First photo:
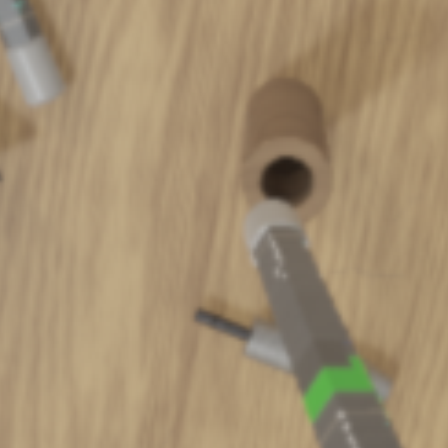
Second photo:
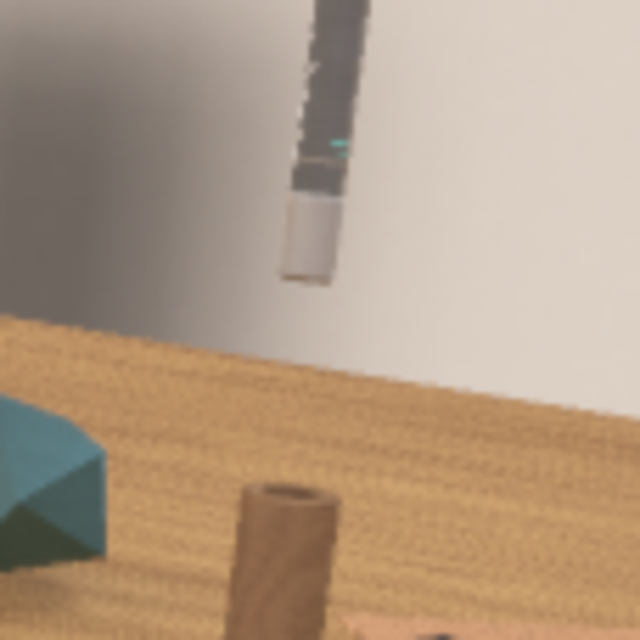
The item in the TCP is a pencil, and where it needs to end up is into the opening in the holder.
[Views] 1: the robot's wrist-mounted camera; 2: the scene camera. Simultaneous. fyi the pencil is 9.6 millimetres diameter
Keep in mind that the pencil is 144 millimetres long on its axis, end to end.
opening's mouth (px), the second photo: (291, 492)
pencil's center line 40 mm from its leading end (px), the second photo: (339, 32)
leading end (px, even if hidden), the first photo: (271, 226)
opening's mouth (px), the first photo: (287, 182)
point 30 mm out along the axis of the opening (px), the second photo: (314, 316)
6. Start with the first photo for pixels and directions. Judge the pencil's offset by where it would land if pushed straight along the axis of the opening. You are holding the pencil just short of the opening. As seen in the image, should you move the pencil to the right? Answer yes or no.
Yes
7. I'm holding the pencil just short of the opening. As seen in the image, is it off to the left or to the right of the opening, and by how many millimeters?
To the left, 3.0 mm
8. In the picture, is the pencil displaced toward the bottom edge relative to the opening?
No
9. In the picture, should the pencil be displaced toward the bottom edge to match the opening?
Yes
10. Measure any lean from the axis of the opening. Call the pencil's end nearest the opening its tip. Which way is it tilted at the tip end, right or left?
left
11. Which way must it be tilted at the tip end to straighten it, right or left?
right
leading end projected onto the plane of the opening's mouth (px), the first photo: (271, 172)
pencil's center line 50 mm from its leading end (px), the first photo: (313, 330)
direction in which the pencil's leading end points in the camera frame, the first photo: [-0.22, -0.21, 0.95]
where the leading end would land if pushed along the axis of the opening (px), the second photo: (278, 493)
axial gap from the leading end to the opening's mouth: 35.7 mm
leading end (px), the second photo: (304, 282)
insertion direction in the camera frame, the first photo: [-0.10, -0.22, 0.97]
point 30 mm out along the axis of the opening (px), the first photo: (288, 227)
